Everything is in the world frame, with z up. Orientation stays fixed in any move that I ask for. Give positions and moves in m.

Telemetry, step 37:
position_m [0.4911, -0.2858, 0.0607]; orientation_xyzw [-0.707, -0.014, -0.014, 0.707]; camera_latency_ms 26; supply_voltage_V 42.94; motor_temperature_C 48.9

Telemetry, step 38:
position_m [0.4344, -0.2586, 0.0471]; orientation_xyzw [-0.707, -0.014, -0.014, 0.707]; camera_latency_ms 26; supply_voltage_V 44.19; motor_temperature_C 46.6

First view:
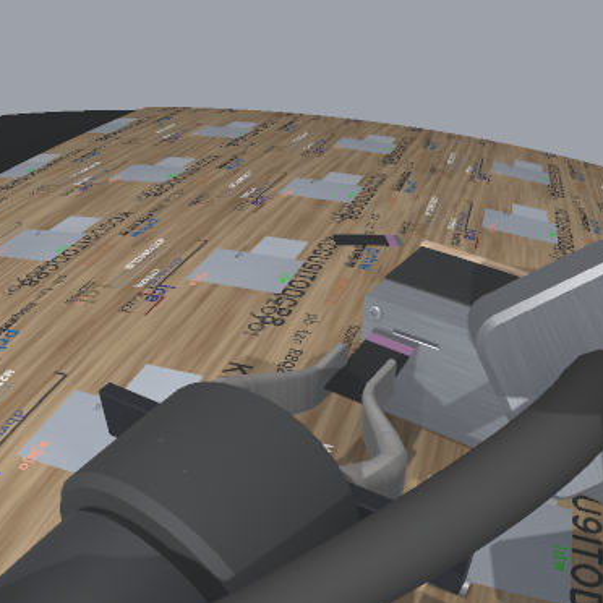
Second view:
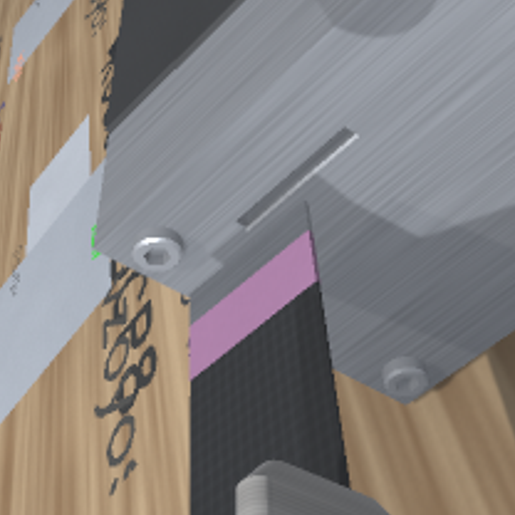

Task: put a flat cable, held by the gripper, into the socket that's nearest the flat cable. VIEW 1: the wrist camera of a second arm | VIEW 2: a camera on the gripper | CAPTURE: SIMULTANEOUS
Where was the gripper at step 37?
[0.4911, -0.2858, 0.0607]
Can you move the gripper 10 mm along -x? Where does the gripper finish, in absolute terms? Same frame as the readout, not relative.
[0.4244, -0.2586, 0.0471]
